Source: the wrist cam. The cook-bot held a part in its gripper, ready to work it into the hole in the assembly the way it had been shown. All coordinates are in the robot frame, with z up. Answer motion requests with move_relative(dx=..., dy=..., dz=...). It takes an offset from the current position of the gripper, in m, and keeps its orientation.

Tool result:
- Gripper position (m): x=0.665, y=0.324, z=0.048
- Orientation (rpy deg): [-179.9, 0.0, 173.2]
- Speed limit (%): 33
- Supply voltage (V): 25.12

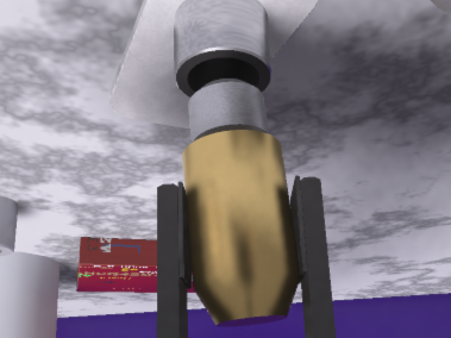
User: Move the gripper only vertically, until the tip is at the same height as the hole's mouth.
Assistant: move_relative(dx=0.000, dy=0.000, dz=-0.007)

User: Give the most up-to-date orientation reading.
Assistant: [-179.9, 0.0, 173.2]
